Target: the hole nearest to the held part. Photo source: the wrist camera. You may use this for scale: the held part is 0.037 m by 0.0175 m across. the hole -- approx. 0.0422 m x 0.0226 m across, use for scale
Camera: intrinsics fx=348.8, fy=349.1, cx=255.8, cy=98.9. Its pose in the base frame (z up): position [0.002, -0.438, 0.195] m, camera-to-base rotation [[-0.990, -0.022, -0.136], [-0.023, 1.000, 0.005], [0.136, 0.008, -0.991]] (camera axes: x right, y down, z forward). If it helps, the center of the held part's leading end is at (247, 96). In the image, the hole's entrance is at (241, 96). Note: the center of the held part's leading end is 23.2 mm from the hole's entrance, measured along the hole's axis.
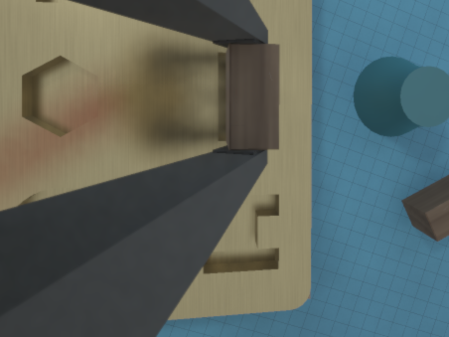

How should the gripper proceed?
It's lined up and straight, so guide it straight in.
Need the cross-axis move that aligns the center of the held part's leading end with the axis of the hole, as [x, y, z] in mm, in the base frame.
[0.0, 0.0, 0.0]
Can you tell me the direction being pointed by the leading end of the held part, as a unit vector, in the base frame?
[0.00, 0.00, -1.00]
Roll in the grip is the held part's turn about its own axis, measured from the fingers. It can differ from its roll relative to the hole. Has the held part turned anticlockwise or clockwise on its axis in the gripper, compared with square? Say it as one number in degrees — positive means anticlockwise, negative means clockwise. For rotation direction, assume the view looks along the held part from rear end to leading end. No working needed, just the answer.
0
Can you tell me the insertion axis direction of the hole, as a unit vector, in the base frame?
[0.00, 0.00, -1.00]
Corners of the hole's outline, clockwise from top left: (218, 52), (265, 53), (265, 140), (218, 141)
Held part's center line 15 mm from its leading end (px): (251, 96)
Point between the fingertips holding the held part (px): (250, 96)
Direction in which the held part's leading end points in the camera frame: [-0.14, -0.01, 0.99]
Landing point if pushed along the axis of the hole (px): (241, 96)
